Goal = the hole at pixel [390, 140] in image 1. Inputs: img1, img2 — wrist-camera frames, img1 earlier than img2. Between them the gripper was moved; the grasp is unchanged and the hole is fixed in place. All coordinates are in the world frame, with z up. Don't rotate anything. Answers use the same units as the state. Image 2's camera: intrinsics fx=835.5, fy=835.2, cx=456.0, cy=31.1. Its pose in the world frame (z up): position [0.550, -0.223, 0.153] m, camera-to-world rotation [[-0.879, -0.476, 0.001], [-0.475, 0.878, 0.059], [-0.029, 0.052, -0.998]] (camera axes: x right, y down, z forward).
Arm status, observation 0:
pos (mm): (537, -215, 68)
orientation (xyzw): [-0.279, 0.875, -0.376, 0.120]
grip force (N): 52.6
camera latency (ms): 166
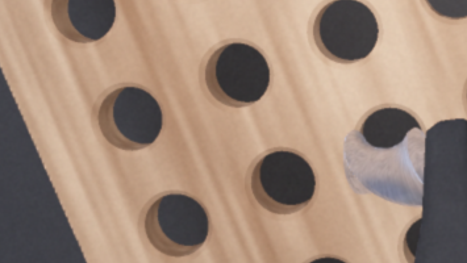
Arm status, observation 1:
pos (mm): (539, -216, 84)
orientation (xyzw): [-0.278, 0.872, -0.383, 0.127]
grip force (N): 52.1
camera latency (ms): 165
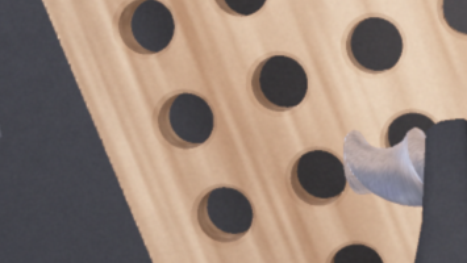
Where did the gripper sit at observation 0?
(537, -215, 68)
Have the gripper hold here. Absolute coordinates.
(539, -216, 84)
